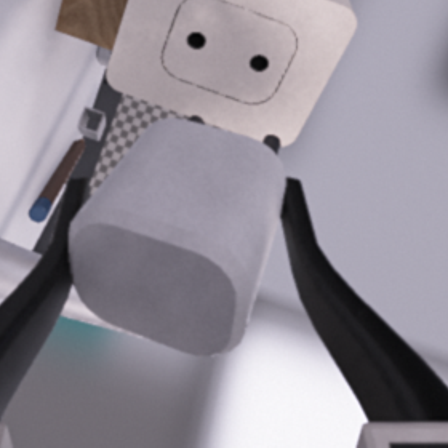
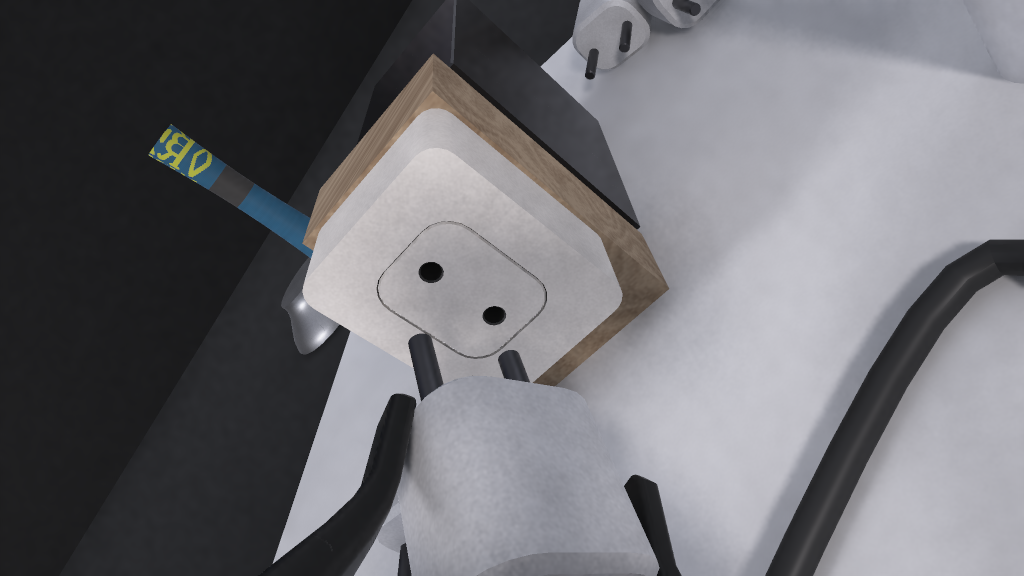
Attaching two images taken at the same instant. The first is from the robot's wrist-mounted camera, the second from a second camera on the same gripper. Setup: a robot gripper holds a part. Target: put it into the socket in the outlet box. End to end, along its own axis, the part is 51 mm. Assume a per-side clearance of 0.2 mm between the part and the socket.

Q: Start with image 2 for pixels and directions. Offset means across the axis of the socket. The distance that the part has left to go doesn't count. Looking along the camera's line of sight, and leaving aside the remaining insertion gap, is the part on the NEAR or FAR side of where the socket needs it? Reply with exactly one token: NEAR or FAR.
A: NEAR
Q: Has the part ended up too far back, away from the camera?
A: No
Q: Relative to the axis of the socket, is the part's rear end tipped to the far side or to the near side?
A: Far side
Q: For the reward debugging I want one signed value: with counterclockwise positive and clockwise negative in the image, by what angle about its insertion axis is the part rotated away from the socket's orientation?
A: 15.2°
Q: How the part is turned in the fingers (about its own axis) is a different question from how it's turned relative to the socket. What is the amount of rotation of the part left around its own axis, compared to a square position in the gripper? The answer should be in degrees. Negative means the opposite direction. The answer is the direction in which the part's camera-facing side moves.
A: -4.2
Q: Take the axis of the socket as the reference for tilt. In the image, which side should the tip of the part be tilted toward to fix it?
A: Right
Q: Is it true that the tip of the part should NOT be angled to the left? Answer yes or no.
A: yes
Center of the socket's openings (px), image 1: (227, 52)
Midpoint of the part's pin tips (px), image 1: (233, 131)
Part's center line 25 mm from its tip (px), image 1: (201, 193)
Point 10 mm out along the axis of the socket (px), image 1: (225, 68)
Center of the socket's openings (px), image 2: (463, 294)
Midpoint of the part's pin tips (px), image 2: (465, 348)
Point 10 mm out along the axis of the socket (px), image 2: (465, 320)
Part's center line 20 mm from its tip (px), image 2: (491, 432)
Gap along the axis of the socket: 28.8 mm
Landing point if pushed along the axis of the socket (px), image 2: (461, 267)
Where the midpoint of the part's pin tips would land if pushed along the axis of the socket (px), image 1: (238, 73)
